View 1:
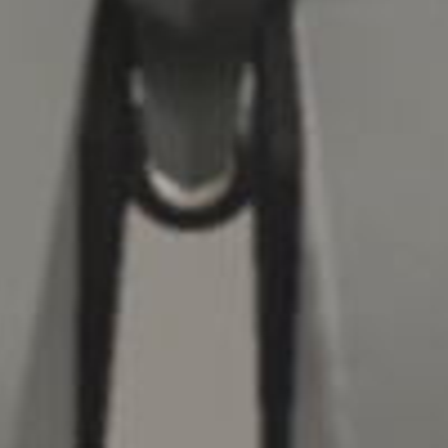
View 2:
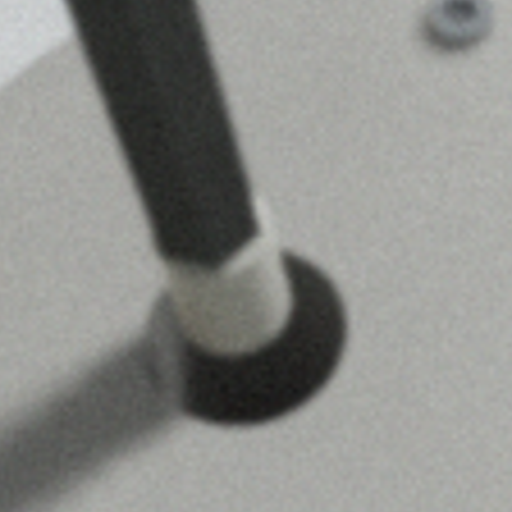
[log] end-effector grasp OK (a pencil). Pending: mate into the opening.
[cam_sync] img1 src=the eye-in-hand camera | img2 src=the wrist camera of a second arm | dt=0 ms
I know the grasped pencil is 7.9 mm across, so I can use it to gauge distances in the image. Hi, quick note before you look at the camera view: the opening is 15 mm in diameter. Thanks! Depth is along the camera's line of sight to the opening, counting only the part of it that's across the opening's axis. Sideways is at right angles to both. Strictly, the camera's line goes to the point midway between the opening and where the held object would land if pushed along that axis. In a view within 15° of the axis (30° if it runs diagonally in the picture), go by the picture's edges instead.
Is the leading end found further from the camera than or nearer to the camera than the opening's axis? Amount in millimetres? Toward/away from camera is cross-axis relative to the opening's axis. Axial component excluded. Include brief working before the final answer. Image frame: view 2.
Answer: Leading end at [237, 312], opening at [245, 334]
Gap along the axis ≈ 1.5 mm
Pushed straight in, it lands at [240, 321]
Its miss has a component of 13.3 px further from the camera
Scale that way ≈ 11.93 px/mm
Offset = 13.3 / 11.93 = 1.1 mm
Final answer: 1.1 mm further
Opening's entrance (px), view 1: [190, 156]
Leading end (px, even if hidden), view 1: [191, 166]
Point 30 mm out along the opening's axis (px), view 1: [191, 119]
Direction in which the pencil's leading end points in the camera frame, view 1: [0.02, 0.28, 0.96]
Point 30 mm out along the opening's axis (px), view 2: [169, 106]
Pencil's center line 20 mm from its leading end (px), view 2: [188, 166]
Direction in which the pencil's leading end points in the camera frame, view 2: [0.00, 0.51, 0.86]
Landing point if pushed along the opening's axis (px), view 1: [191, 168]
